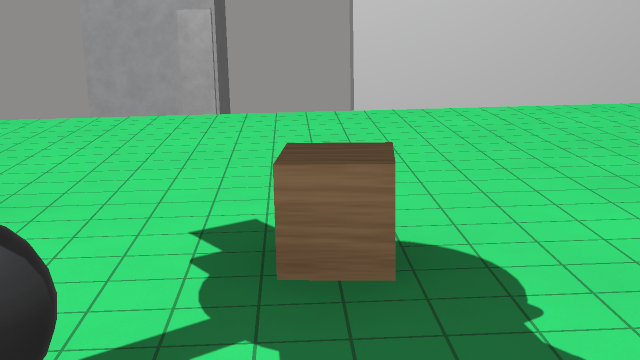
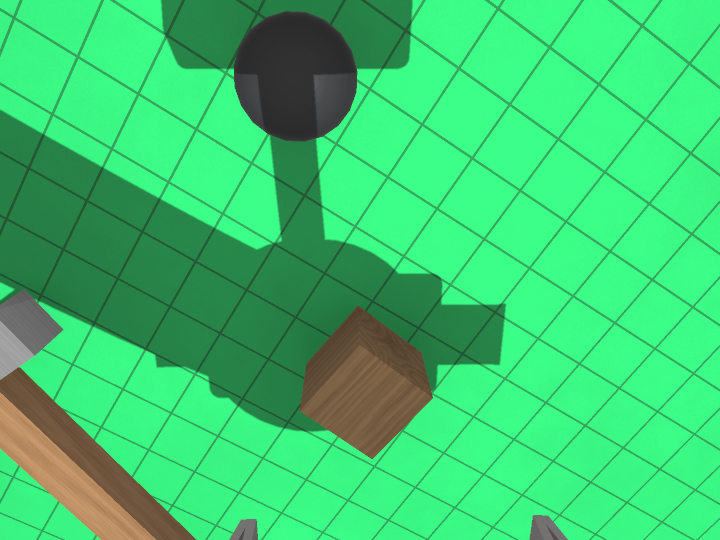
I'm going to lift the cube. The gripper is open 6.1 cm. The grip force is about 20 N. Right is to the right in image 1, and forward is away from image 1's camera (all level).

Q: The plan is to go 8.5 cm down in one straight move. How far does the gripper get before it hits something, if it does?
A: All the way
